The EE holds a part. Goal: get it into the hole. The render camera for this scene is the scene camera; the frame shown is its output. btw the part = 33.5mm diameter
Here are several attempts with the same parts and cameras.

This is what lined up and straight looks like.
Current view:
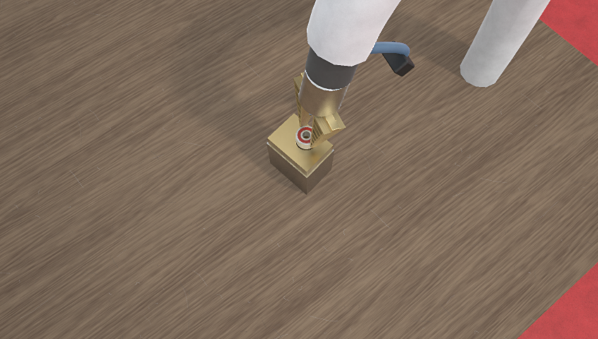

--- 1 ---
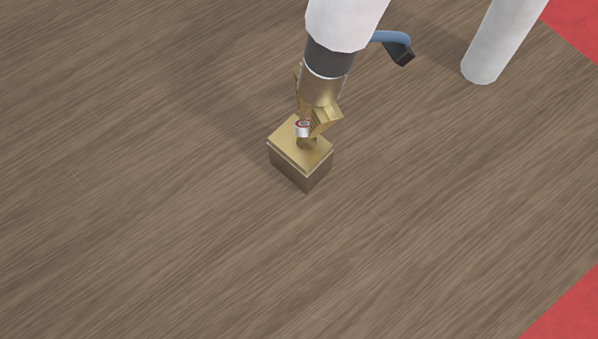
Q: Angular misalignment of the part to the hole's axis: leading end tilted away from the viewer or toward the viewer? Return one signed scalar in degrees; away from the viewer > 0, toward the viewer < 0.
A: -33
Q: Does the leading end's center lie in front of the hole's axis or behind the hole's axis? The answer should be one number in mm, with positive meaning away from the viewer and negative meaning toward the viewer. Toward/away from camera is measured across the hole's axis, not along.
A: 5.5
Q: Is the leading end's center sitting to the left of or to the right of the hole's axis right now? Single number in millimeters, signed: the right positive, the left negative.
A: -3.0
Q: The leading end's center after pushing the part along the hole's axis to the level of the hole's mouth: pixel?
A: (304, 137)
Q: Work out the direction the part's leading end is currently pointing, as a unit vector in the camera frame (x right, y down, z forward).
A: [0.04, 0.82, 0.56]
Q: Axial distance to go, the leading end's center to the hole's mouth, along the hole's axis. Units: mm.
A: Unclear from this far: roughly 5 to 74 mm. A closer look would settle it.

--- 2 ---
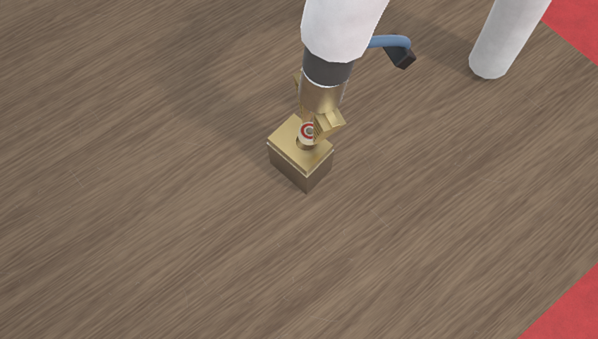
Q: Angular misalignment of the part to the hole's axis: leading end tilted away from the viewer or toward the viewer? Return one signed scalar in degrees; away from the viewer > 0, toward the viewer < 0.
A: -3
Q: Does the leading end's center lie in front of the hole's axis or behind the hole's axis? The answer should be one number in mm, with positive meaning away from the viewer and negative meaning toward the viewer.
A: 1.5
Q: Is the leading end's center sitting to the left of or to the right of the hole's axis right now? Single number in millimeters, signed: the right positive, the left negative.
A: 3.4
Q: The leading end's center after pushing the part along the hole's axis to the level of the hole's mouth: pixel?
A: (308, 139)
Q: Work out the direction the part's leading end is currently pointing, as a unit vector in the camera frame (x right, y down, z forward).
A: [-0.12, 0.42, 0.90]
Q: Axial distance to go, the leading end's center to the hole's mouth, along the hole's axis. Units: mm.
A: Unclear from this far: roughly 0 to 68 mm. A closer look would settle it.

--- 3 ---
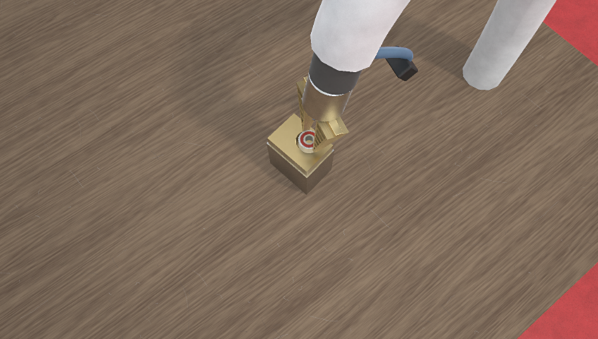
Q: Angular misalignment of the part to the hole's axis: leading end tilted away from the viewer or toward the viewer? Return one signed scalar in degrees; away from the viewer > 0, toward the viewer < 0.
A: 0
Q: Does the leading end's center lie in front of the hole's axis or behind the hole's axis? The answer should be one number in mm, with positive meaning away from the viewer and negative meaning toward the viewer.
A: -6.8
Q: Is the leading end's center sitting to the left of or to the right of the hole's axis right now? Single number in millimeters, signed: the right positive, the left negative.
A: 4.4
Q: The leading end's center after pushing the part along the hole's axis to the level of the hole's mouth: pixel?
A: (309, 144)
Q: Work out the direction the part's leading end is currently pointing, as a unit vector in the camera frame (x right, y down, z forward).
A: [0.01, 0.38, 0.93]
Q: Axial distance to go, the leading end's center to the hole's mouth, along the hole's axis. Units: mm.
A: Unclear from this far: roughly 0 to 58 mm. A closer look would settle it.

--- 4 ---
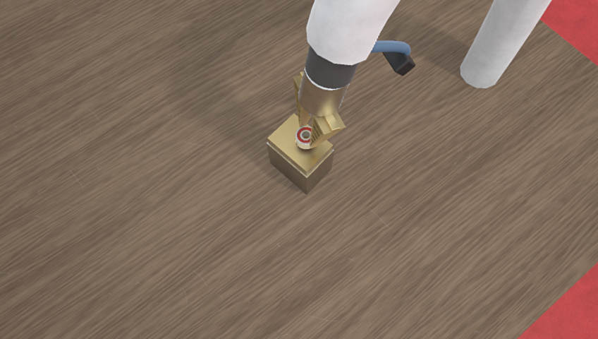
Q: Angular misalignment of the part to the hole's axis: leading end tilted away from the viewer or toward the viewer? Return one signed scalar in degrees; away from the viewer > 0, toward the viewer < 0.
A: -2
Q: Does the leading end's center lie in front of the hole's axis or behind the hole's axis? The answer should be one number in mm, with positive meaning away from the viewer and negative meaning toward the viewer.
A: -3.2
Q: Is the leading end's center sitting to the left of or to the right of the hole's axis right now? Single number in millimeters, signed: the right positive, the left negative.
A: -0.1
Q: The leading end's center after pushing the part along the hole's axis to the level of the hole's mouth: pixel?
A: (306, 142)
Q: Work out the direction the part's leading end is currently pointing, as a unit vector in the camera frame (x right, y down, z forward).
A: [0.05, 0.40, 0.91]
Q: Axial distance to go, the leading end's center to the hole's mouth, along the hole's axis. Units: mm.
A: Unclear from this far: roughly 0 to 65 mm. A closer look would settle it.

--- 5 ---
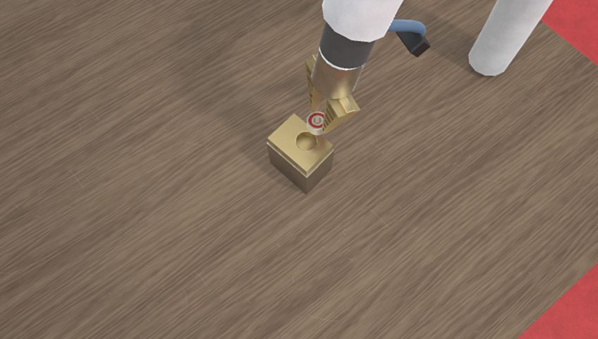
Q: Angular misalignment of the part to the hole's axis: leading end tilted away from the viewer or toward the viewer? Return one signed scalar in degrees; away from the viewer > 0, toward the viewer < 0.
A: -6
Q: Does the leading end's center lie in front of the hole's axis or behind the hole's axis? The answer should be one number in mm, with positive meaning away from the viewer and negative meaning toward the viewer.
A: 11.3
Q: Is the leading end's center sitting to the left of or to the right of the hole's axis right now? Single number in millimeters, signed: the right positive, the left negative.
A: 17.0
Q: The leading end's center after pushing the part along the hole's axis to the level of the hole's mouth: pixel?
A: (317, 134)
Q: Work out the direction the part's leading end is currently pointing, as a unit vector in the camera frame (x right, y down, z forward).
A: [0.04, 0.47, 0.88]
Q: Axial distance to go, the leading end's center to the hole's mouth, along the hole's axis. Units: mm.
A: Unclear from this far: roughly 14 to 84 mm. A closer look would settle it.

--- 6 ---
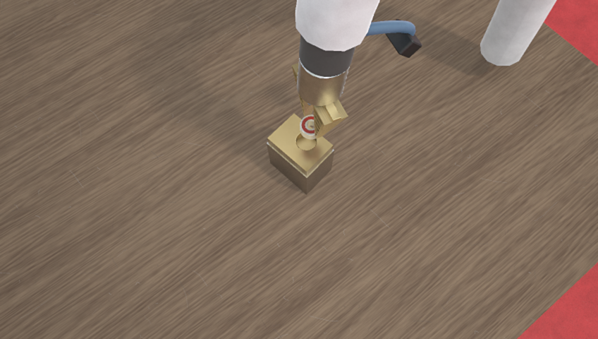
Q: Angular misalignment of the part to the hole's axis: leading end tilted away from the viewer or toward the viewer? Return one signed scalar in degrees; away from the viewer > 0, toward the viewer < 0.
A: 3
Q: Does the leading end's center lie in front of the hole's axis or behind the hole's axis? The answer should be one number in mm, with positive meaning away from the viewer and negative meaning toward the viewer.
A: -1.3
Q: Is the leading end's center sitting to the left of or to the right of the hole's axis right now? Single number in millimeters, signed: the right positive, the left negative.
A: 7.2
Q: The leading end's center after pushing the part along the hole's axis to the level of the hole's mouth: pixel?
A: (310, 141)
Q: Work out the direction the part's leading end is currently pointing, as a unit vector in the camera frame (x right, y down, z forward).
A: [0.03, 0.33, 0.94]
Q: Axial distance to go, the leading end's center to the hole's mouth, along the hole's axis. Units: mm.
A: Unclear from this far: roughly 27 to 96 mm. A closer look would settle it.

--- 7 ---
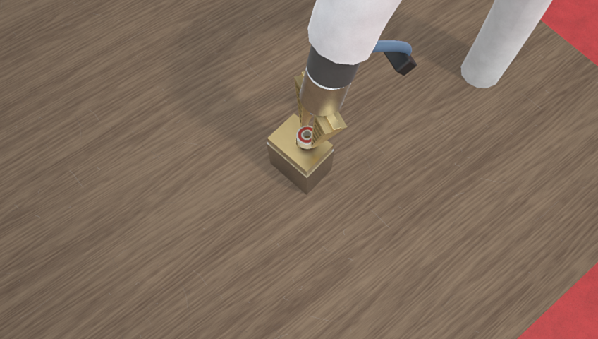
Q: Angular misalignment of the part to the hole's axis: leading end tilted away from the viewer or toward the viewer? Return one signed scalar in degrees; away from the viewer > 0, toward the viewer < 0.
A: -2
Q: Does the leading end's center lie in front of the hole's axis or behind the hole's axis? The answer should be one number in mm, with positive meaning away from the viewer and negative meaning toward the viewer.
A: -2.6
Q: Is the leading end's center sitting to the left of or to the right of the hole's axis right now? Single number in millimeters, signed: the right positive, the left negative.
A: 1.8
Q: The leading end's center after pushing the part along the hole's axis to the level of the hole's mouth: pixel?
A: (307, 142)
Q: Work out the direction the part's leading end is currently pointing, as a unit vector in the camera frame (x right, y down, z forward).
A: [0.06, 0.41, 0.91]
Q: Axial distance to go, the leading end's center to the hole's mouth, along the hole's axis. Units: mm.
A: Unclear from this far: roughly 0 to 64 mm. A closer look would settle it.
